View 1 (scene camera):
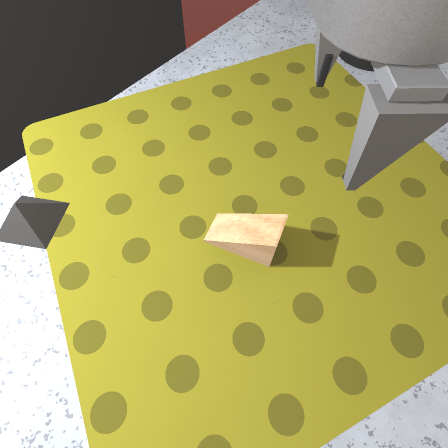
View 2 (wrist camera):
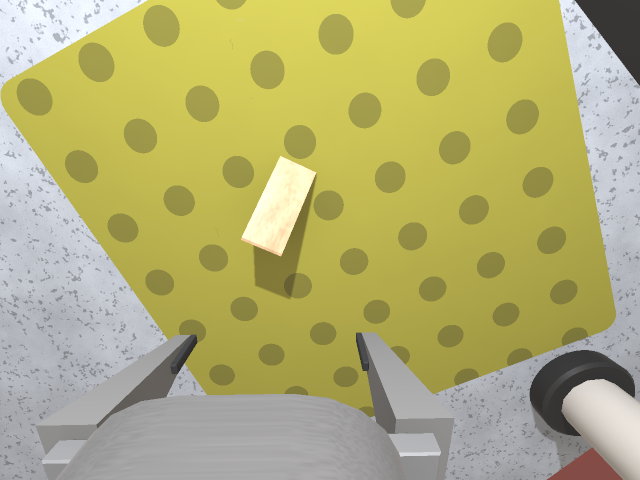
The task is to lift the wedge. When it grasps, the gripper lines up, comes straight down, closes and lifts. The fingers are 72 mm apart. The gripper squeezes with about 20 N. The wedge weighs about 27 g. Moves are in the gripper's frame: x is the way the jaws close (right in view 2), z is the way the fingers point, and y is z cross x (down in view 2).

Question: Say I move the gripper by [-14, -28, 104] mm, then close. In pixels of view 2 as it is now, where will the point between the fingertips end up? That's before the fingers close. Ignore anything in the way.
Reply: [274, 225]

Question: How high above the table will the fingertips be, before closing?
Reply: 21 mm

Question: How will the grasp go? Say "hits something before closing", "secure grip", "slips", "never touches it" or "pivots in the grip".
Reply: secure grip

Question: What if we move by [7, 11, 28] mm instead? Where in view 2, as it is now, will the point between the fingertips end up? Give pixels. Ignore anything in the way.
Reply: [296, 324]

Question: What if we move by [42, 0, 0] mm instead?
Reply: [369, 335]

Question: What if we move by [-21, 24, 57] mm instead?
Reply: [258, 316]

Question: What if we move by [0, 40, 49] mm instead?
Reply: [289, 344]
